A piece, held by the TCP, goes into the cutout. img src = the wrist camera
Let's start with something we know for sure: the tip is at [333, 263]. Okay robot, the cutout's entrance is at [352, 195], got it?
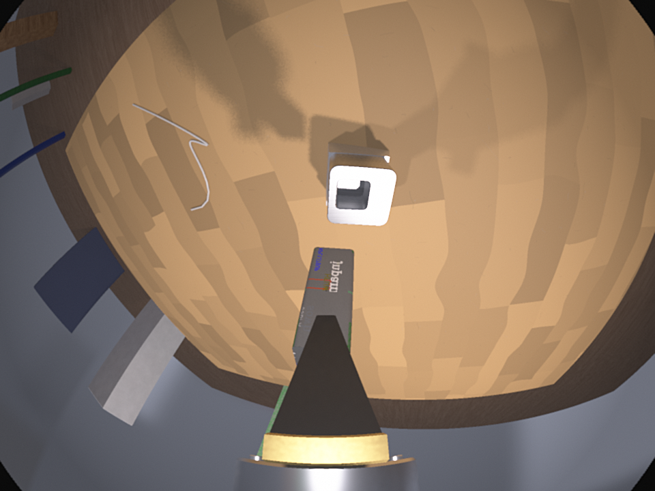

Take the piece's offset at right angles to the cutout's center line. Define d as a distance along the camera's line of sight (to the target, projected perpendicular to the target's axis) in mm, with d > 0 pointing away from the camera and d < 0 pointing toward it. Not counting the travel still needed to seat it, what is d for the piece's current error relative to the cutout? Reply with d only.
11.7
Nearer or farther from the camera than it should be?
farther
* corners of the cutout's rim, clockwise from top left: [338, 179], [370, 181], [366, 209], [335, 208]
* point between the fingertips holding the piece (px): [326, 333]
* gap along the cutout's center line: 63.5 mm
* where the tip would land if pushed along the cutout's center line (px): [331, 210]
